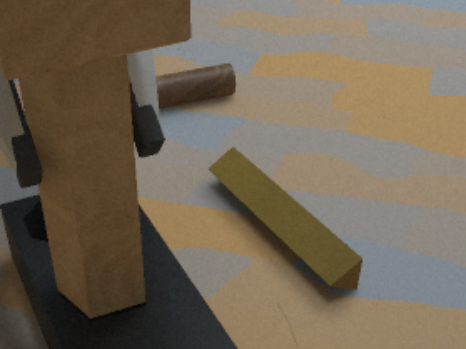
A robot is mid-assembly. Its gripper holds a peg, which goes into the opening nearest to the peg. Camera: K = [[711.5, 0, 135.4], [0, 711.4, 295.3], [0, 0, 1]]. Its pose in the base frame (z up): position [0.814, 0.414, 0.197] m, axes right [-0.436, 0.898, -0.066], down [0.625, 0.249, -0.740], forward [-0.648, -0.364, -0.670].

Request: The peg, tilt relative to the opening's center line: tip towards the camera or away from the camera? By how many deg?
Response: 0 degrees
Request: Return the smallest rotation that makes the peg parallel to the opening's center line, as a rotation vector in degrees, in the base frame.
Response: [0, 0, 0]
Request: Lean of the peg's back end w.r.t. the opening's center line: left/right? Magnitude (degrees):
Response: 0 degrees
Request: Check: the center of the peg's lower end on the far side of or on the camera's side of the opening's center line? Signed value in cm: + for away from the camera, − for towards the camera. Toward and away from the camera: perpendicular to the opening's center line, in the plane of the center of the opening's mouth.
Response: 0.00
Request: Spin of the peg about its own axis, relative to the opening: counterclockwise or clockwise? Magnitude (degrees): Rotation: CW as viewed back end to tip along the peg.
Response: 0 degrees
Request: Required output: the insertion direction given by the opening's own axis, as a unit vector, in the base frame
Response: [0.00, 0.00, -1.00]
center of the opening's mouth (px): x=105, y=289
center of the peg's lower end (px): x=105, y=285
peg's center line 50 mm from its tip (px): x=90, y=165
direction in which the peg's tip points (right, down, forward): [0.07, 0.74, 0.67]
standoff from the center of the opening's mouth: 0.17 cm
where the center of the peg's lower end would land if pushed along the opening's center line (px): x=105, y=289
